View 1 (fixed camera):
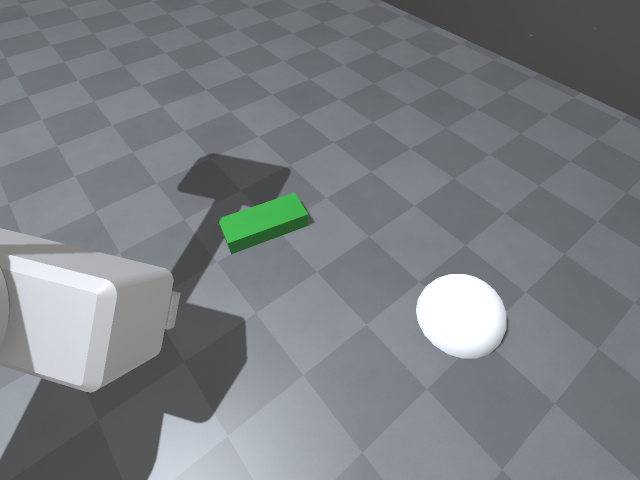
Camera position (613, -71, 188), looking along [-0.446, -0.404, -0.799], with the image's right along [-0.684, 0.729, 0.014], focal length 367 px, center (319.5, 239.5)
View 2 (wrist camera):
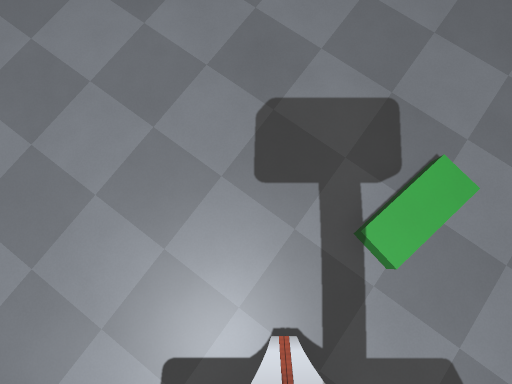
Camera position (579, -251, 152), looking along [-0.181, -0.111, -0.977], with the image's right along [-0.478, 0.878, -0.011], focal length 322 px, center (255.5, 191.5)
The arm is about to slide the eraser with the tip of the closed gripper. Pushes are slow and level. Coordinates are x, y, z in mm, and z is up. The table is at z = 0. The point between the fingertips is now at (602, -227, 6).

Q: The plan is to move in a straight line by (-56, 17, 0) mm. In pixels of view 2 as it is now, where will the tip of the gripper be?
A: (374, 240)

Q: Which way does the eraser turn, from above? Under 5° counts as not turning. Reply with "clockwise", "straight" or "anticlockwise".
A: straight

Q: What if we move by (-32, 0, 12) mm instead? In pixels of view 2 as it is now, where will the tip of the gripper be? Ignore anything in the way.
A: (323, 269)
